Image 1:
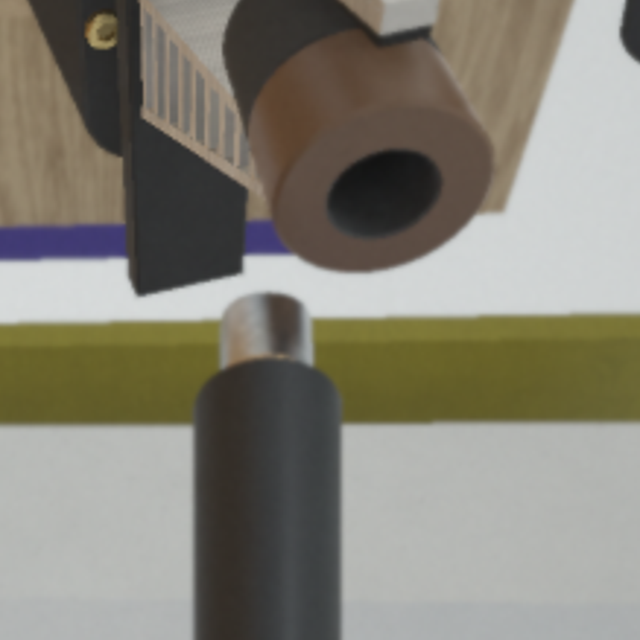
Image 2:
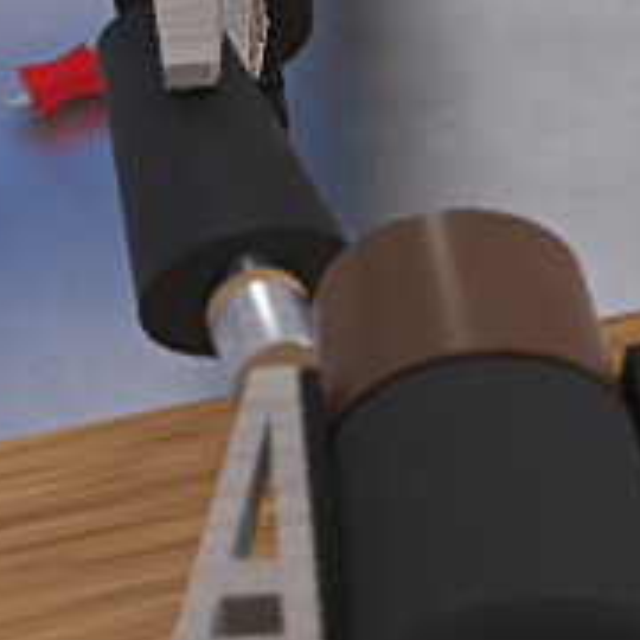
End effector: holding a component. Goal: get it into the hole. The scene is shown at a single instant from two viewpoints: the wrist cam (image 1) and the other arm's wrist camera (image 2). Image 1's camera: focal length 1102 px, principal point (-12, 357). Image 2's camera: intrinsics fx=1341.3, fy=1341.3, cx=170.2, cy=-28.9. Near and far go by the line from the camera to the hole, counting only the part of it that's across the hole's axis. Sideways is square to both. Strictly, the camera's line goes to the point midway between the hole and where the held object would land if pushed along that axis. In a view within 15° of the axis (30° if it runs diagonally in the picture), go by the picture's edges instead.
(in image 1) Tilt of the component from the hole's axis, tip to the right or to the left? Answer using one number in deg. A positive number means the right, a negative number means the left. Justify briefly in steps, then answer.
Tip at (265, 315)
20 mm back along its center line: (266, 543)
If it were straight, that would be at (321, 515)
The difference has a component of 64.5 px to the left
At about 14.47 px/mm, that's 64.5 / 14.47 = 4.5 mm
Its back end leans asin(4.5 / 20) = 13° that way, so its tip points to the right
Answer: +13
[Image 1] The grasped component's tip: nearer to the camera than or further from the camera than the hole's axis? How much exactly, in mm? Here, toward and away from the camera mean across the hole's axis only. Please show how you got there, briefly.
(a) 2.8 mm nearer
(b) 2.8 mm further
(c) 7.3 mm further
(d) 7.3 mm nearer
Image 1: tip at (265, 315), hole at (383, 195)
Image 2: tip at (283, 382), hole at (447, 298)
Let g be the gap along the axis, d the offset away from image 1's camera, and s the offset to the right in image 1
s ≈ -11.2 mm
In image 1 it looks 5.3 mm out along the axis: 0.67 g + 0.74 d + 0.07 s = 5.3
In image 2 it looks -11.5 mm across the axis (right is positive): -0.89 d + 0.45 s = -11.5
Solving: g = 1.1 mm, d = 7.3 mm
Answer: c
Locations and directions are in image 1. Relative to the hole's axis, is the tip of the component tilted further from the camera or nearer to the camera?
Nearer
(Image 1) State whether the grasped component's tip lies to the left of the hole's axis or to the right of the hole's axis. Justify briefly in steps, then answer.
Tip at (265, 315), hole at (383, 195)
Gap along the axis ≈ 1.0 mm
Pushed straight in, it lands at (263, 307)
Its miss has a component of 149.2 px to the left
Scale that way ≈ 13.36 px/mm
Offset = 149.2 / 13.36 = 11.2 mm
Answer: Left
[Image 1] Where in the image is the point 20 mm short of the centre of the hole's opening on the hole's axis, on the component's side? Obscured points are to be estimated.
(468, 392)
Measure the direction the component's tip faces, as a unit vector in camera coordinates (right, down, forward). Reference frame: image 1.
[0.13, -0.84, 0.52]
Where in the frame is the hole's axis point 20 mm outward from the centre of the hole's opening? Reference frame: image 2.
(401, 83)
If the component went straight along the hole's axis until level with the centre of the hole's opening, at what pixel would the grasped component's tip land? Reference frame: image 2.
(284, 395)
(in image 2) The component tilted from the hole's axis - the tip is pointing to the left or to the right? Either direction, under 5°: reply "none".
Right
